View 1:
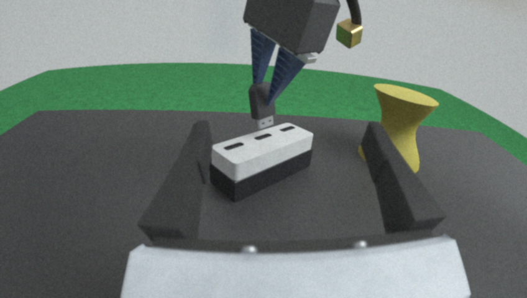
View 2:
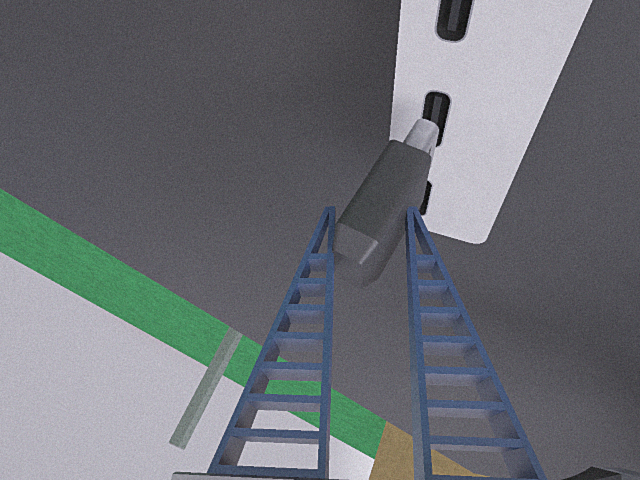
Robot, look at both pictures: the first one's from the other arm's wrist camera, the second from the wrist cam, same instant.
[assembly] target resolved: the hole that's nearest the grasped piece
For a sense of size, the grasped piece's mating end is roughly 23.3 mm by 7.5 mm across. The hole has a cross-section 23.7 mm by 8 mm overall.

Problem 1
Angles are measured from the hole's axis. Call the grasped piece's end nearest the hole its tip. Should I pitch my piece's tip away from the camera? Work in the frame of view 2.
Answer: Yes.
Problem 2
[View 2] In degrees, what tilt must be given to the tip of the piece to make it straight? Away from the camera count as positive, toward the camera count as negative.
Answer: +6°
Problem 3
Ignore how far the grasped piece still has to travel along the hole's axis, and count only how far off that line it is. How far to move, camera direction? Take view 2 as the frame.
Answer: 1 mm away from the camera.
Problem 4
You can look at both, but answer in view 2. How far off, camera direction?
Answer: 1 mm too close to the camera.
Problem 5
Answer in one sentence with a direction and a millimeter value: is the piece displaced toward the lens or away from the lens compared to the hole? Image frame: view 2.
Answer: It is displaced 1 mm toward the lens.
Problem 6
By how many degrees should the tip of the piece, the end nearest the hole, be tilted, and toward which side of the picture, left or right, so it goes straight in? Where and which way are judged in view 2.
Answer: 9° to the left
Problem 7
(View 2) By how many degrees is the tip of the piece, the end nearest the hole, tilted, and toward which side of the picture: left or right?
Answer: 9° to the right
